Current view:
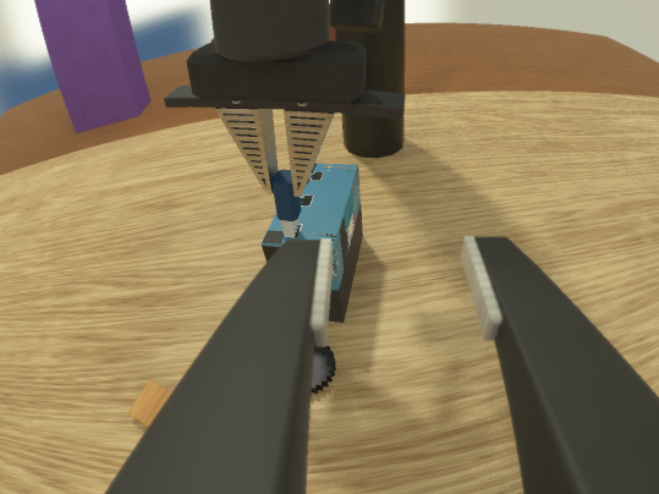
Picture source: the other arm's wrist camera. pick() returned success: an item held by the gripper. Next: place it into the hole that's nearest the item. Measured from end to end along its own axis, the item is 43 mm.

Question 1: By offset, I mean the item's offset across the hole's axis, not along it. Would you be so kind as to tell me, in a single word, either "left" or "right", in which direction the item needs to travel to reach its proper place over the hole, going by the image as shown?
right

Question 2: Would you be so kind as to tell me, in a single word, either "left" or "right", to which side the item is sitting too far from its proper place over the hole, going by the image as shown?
left

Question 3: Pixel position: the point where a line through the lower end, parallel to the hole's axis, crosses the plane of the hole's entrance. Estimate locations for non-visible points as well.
(292, 235)

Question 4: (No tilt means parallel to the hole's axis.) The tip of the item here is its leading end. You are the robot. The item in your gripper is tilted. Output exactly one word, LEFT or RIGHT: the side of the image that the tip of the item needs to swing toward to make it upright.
RIGHT

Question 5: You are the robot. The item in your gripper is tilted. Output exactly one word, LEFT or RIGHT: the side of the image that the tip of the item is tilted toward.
LEFT

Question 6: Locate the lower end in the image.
(291, 231)

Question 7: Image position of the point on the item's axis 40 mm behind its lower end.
(285, 180)

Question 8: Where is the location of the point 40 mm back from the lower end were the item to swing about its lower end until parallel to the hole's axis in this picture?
(281, 179)

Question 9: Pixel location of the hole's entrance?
(294, 230)

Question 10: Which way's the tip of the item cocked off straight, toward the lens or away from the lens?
Away

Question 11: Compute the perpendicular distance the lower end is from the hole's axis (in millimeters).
4.9 mm

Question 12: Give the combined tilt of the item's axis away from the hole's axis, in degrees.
4°
